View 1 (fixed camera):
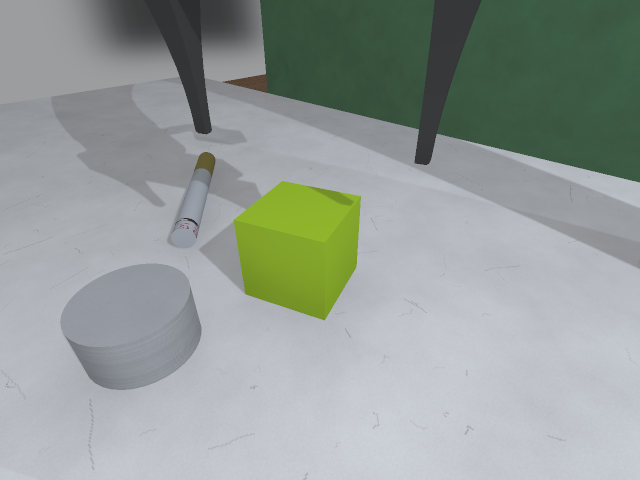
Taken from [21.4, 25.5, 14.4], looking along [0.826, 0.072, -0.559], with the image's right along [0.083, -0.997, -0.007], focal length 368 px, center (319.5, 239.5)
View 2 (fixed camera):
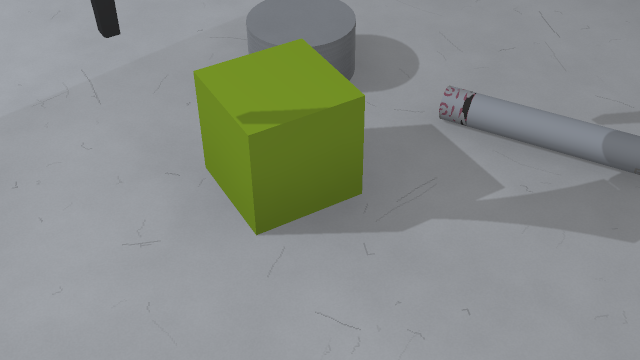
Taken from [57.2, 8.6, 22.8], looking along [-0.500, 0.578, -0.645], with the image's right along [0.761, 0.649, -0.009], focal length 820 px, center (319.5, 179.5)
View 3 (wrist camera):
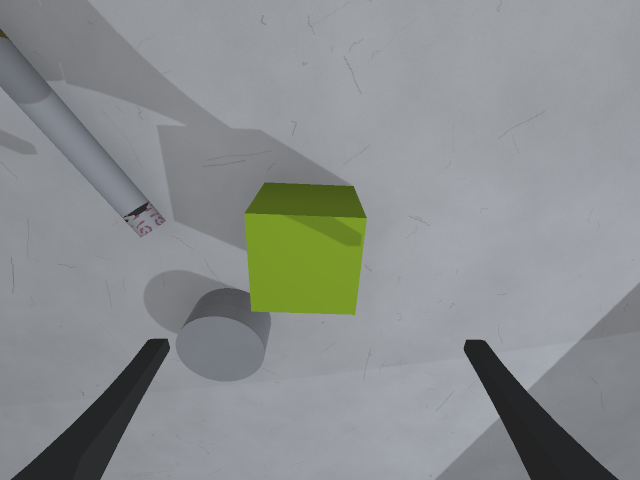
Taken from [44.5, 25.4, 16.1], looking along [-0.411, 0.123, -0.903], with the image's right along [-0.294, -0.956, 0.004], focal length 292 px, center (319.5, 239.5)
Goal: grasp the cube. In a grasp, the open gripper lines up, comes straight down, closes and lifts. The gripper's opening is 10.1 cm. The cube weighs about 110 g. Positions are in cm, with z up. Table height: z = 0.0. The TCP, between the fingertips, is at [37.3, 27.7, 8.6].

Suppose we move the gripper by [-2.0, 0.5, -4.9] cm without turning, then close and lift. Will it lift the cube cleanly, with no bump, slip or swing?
No
